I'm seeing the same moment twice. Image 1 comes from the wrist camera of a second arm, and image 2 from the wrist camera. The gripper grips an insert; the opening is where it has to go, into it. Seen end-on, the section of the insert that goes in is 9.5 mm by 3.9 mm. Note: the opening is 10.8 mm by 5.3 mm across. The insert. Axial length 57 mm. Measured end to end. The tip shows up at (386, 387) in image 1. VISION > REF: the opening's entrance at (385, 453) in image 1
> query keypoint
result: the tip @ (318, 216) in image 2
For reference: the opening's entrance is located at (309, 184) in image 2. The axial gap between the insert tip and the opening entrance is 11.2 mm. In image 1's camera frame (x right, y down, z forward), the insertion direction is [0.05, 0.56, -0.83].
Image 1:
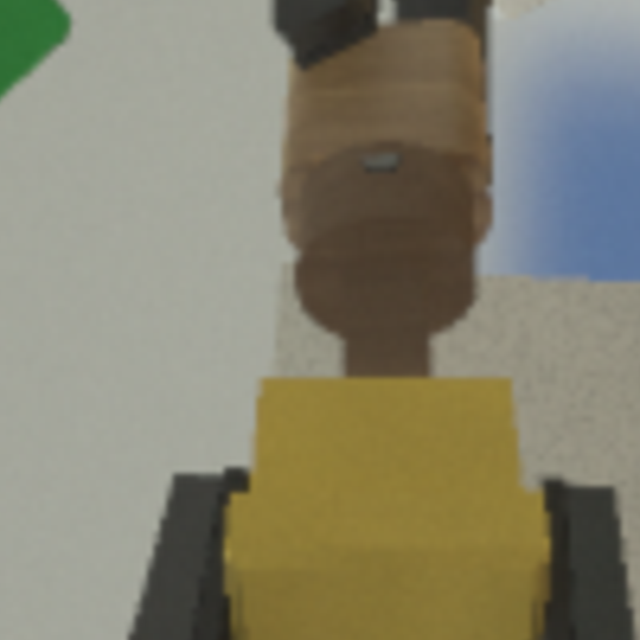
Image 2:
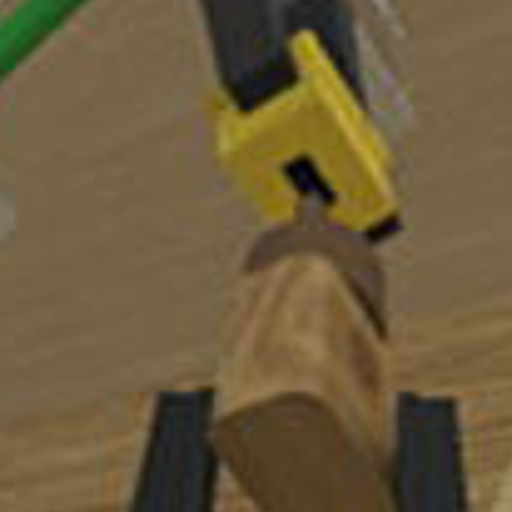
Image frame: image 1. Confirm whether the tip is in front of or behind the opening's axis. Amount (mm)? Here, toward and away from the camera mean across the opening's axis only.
0 mm
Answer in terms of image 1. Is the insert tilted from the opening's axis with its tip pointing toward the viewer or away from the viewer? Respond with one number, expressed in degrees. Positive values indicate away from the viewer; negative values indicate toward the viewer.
9
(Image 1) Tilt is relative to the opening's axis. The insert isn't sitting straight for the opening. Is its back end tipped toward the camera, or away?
Toward
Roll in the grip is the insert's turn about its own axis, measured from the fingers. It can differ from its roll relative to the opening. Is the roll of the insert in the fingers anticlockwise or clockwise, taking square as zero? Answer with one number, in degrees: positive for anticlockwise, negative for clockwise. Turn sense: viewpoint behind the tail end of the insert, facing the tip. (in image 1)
27
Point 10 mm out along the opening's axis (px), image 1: (384, 393)
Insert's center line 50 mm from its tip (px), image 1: (386, 104)
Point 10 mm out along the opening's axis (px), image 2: (316, 212)
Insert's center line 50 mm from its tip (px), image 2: (306, 434)
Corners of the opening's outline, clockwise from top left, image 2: (278, 167), (306, 150), (340, 200), (313, 216)
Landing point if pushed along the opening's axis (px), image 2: (311, 184)
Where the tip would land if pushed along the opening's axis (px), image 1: (387, 454)
